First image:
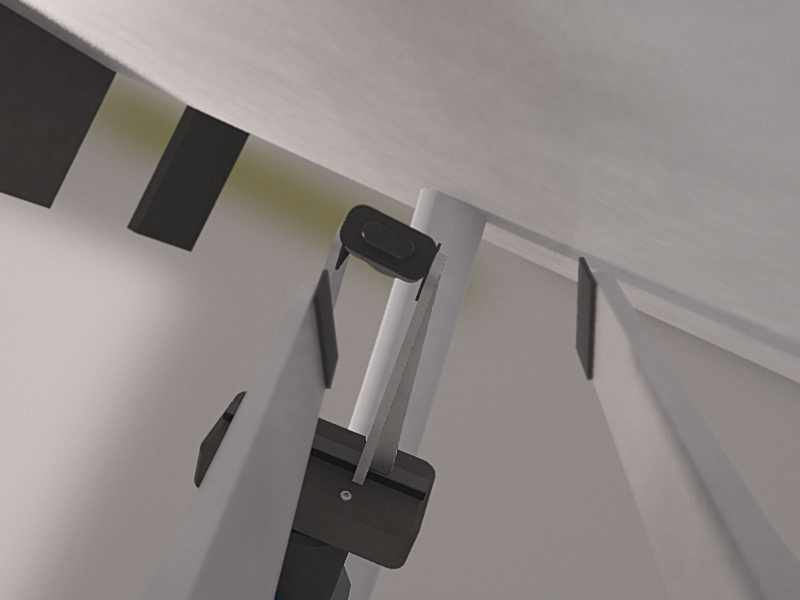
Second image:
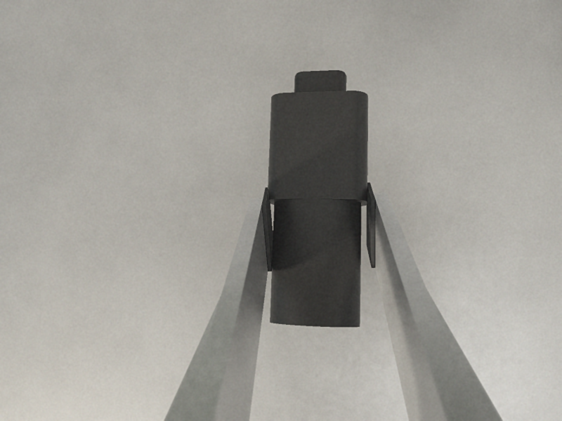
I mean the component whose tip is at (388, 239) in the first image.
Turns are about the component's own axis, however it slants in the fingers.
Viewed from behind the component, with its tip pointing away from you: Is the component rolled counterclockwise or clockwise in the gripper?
Counterclockwise

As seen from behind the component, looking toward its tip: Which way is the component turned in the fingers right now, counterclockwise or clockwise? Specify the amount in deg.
Counterclockwise, 5 degrees
